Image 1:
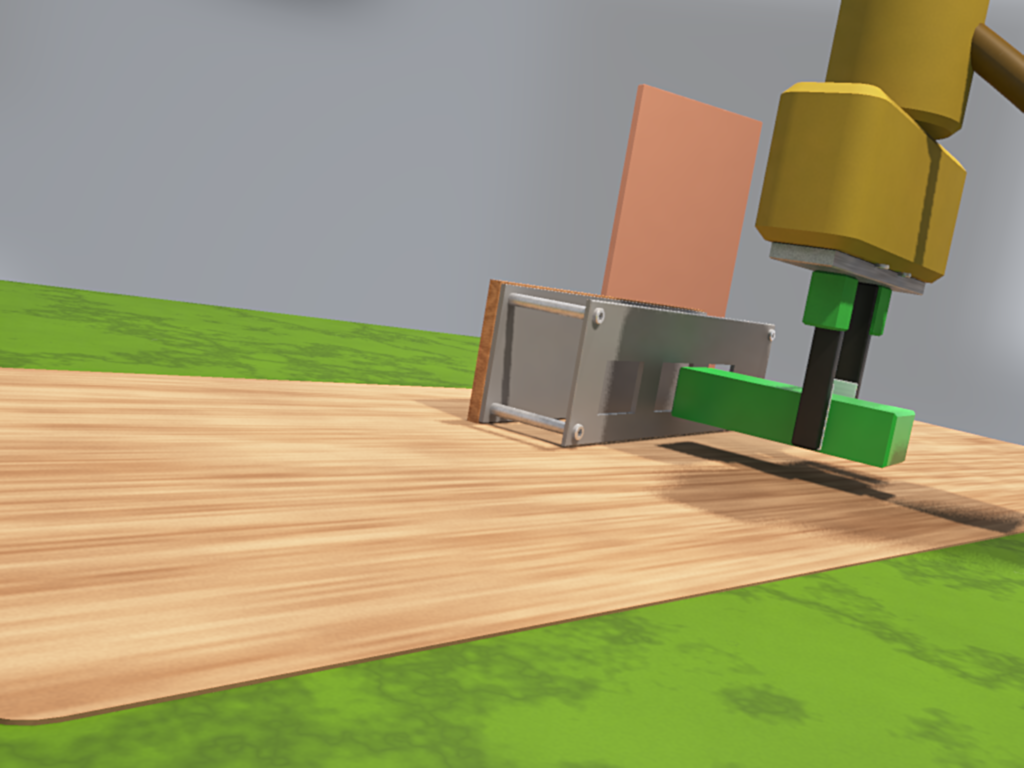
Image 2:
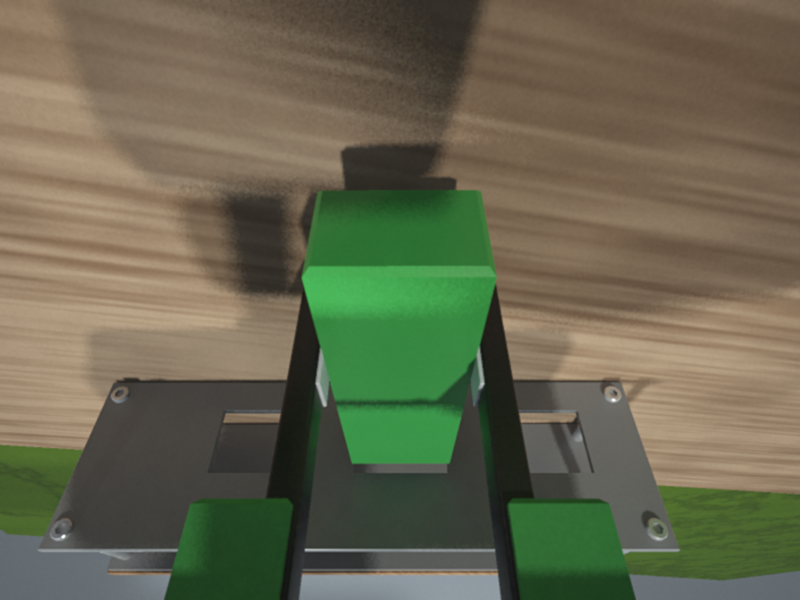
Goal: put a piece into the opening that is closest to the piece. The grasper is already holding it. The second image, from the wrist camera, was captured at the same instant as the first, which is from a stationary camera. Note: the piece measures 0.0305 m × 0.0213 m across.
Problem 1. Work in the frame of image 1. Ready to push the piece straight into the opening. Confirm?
Yes. It's lined up and straight, so push it straight in.
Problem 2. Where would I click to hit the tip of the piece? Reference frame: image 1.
(689, 390)
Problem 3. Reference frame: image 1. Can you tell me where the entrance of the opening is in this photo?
(674, 387)
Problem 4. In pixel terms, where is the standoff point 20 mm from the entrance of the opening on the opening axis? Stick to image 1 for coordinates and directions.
(715, 396)
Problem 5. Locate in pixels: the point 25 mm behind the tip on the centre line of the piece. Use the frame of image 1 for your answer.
(742, 403)
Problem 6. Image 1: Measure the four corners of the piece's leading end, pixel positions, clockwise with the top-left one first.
(679, 369), (706, 369), (698, 410), (671, 412)
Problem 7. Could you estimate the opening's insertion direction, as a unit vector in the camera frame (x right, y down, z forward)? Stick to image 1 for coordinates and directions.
[-0.80, -0.20, 0.56]
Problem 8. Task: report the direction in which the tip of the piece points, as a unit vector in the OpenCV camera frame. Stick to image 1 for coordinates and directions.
[-0.80, -0.20, 0.56]
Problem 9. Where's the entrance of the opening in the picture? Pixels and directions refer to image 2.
(400, 440)
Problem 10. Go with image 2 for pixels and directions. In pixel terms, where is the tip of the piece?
(400, 432)
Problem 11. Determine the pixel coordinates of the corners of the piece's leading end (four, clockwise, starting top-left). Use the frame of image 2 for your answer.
(359, 405), (441, 405), (445, 460), (356, 461)
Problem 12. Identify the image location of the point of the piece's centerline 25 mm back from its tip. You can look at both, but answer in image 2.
(400, 398)
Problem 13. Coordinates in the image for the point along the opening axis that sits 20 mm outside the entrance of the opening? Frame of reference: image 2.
(400, 416)
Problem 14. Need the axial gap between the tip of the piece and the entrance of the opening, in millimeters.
7.4
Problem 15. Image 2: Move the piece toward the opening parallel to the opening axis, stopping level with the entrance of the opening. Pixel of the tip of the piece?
(400, 440)
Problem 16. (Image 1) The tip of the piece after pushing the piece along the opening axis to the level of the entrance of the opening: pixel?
(674, 387)
